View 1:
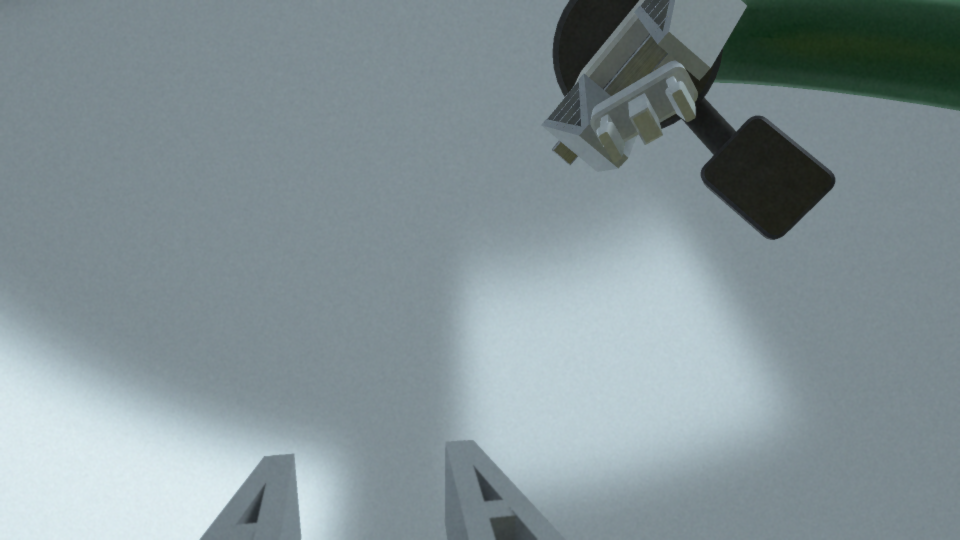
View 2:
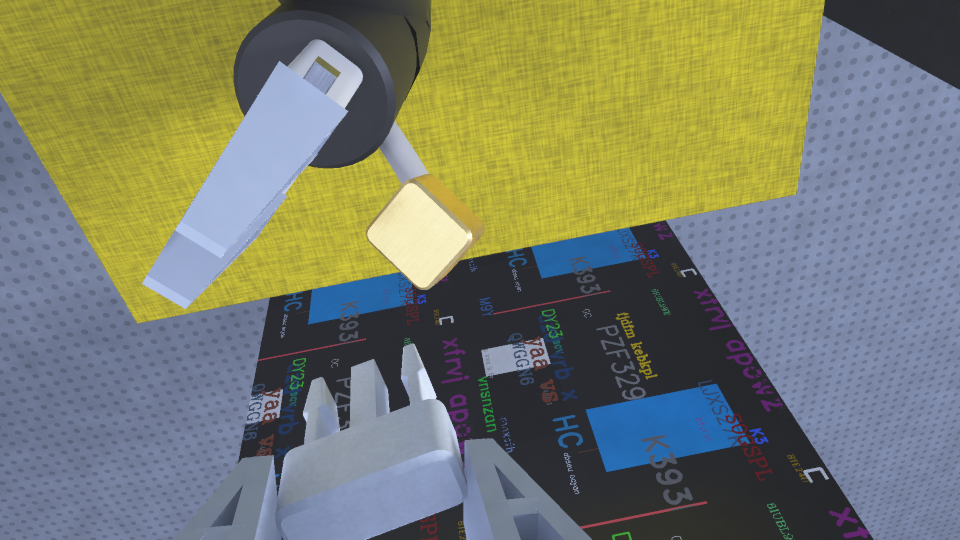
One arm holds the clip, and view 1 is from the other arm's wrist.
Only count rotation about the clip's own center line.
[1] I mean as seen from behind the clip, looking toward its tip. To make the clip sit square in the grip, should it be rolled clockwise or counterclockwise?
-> Clockwise

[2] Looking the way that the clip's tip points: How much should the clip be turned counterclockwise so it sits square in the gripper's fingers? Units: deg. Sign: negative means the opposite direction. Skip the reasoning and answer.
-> -19

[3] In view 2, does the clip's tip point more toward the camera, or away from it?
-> Away
